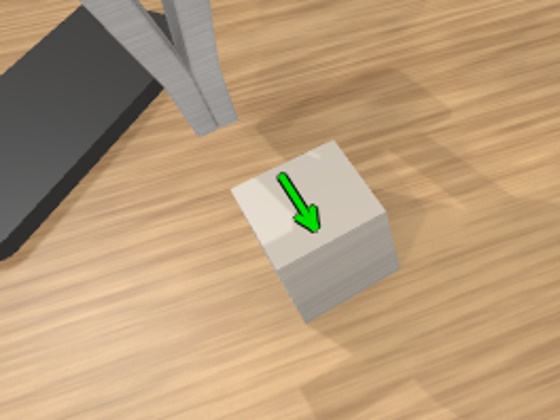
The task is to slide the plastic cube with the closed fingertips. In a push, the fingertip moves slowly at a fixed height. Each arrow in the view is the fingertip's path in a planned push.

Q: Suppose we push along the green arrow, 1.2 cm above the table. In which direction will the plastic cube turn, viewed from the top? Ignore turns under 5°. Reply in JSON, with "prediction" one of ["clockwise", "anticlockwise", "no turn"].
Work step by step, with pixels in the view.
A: The push goes from [282, 176] to [314, 227].
In the view, it goes mostly down.
The center of mass is at [319, 231]. Projected to the push's height, it's at [324, 242].
The push's line passes through the center of mass.
Pushing down, through the center of mass, slides it with almost no turn.
Answer: {"prediction": "no turn"}
